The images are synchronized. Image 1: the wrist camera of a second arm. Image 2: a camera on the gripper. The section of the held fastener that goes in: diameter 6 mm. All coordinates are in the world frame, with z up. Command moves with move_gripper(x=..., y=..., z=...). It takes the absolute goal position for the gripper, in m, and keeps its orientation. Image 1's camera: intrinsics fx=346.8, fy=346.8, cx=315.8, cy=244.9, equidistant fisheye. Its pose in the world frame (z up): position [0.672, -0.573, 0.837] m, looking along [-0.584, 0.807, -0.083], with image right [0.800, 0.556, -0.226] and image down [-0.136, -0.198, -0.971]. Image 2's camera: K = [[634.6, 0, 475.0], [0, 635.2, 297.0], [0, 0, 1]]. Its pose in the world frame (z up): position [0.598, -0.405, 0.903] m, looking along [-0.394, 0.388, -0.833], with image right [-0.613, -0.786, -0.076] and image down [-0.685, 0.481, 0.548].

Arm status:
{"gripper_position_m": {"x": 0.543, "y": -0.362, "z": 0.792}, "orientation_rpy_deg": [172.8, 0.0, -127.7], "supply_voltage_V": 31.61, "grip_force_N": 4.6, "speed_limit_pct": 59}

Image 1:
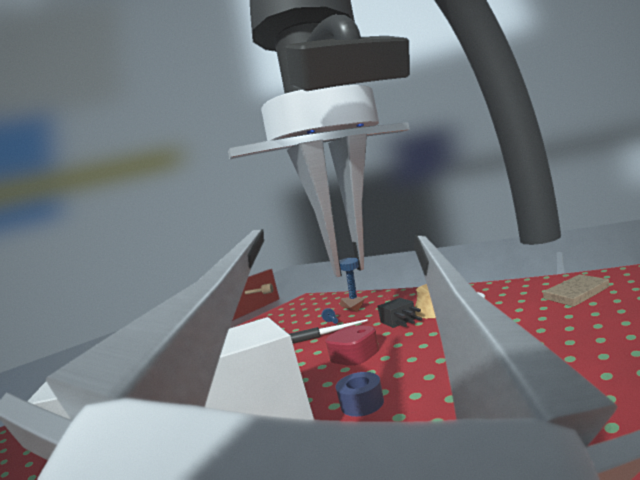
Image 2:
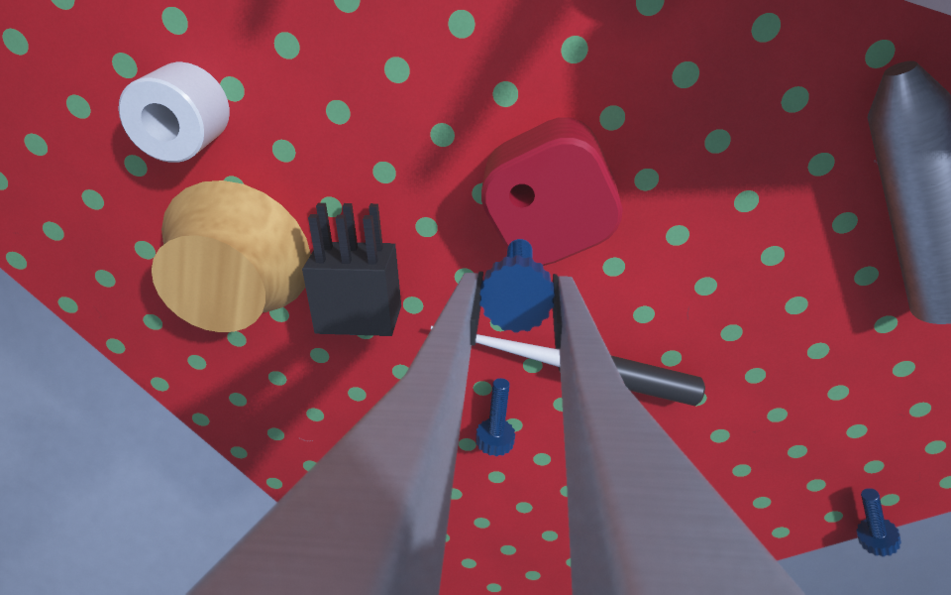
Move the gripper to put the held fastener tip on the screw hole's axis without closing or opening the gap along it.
move_gripper(x=0.544, y=-0.363, z=0.792)
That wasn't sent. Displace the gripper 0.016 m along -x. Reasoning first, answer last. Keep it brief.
Now at {"x": 0.543, "y": -0.362, "z": 0.792}
Move by {"x": -0.016, "y": 0.000, "z": 0.000}
x: 0.543 - 0.016 = 0.527
y: -0.362 + 0.000 = -0.362
z: 0.792 + 0.000 = 0.792
Final answer: move_gripper(x=0.527, y=-0.362, z=0.792)
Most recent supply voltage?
31.61 V
